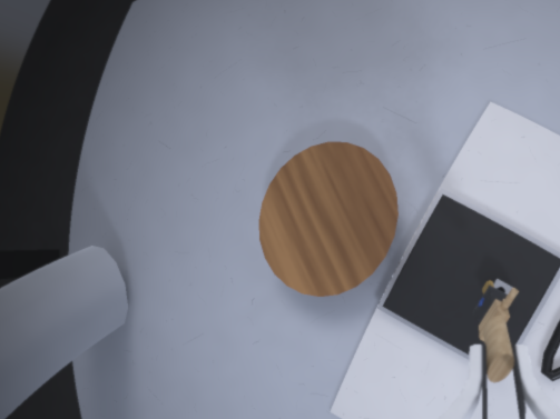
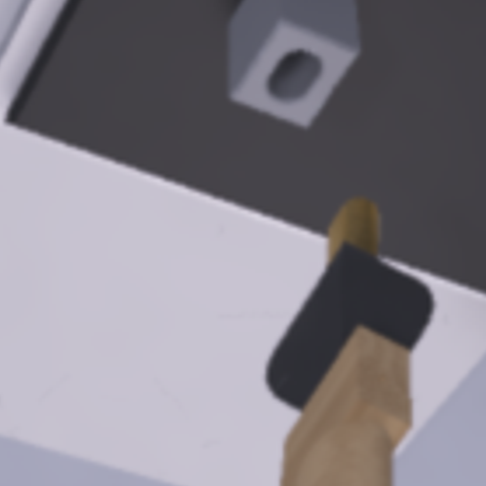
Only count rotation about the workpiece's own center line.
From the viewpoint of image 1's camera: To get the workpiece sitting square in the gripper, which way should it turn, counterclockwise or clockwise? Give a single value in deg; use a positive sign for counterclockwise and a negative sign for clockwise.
30
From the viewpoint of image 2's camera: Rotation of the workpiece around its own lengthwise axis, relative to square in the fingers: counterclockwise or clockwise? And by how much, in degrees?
Clockwise, 30°
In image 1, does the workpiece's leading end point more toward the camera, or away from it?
Away
